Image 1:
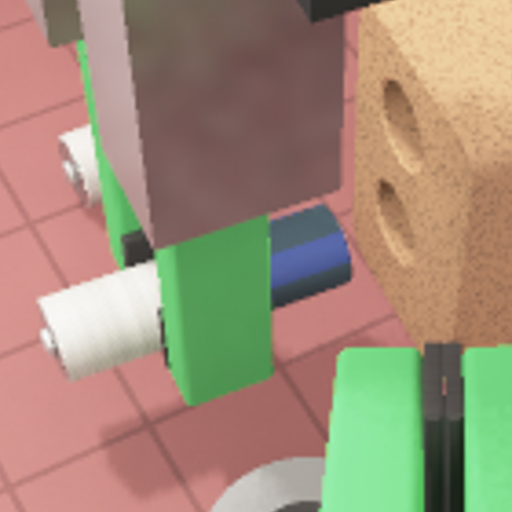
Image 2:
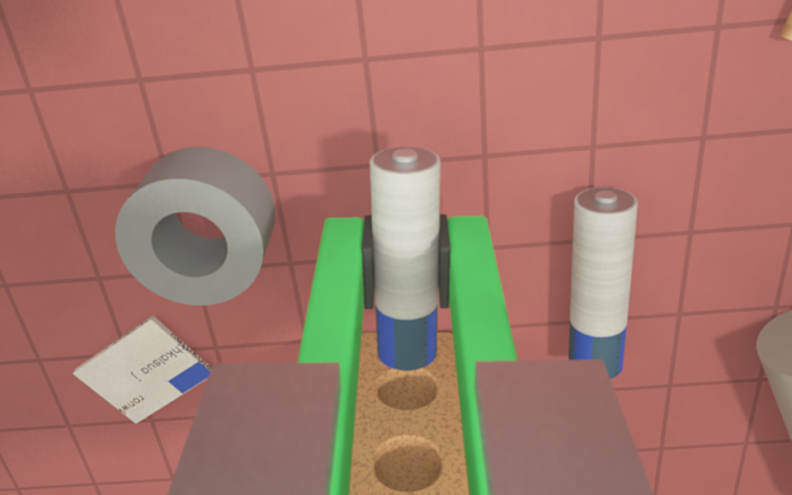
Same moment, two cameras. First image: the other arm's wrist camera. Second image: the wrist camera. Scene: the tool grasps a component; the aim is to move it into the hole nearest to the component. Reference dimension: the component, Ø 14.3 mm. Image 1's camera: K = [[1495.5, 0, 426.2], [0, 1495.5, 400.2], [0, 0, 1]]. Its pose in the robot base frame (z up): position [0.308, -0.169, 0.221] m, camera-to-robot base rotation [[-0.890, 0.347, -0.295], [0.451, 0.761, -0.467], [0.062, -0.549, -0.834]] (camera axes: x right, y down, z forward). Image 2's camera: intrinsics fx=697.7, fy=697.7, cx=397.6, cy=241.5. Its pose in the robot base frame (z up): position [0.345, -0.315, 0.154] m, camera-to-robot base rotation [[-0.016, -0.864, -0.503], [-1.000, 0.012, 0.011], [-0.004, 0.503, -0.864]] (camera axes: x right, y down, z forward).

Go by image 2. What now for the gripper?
It's lined up and straight, so push it straight in.
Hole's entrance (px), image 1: [394, 223]
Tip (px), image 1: [335, 243]
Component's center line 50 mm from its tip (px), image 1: [51, 341]
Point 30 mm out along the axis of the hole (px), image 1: [232, 280]
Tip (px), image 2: [407, 352]
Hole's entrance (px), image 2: [406, 387]
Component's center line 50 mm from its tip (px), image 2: [405, 158]
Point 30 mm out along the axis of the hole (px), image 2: [405, 286]
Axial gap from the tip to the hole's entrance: 11 mm
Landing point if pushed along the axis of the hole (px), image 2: [407, 387]
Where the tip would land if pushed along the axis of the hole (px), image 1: [393, 223]
